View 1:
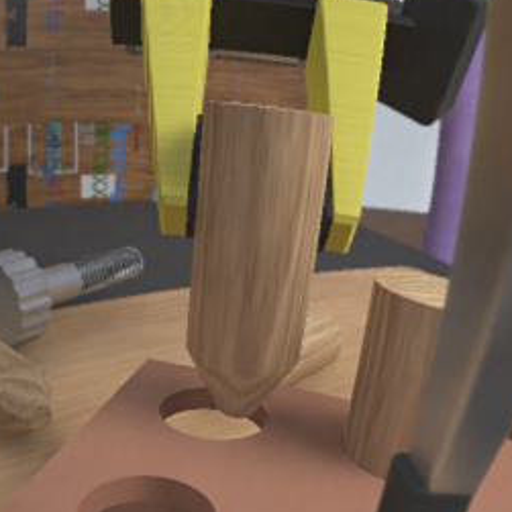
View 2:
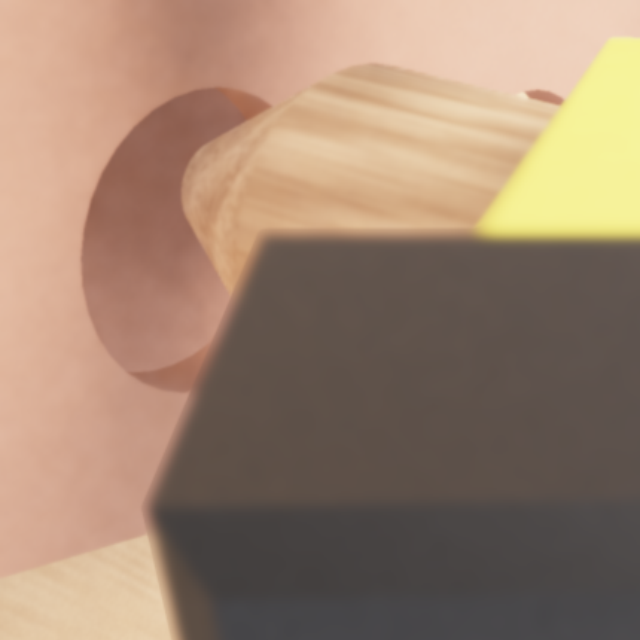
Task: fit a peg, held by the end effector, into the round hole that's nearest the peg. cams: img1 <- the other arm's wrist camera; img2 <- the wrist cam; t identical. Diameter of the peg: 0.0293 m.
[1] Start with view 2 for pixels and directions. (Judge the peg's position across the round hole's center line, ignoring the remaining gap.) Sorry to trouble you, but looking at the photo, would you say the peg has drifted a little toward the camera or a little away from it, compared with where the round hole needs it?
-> toward
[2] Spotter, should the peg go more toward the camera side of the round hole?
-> No
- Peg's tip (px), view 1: (235, 409)
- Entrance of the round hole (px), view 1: (213, 411)
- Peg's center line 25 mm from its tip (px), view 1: (246, 322)
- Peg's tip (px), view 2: (220, 189)
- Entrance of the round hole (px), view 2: (210, 244)
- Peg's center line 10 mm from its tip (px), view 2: (298, 213)
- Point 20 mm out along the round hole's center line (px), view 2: (368, 299)
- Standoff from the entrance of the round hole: 1.6 mm
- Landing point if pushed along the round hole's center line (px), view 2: (207, 185)
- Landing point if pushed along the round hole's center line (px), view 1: (235, 414)
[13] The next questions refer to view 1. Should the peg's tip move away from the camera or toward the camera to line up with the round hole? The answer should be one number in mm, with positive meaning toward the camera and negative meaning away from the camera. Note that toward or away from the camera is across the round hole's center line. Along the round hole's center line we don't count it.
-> -0.6
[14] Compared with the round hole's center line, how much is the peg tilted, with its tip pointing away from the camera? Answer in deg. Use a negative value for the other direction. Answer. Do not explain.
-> 0
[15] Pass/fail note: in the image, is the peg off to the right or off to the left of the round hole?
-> Off to the right
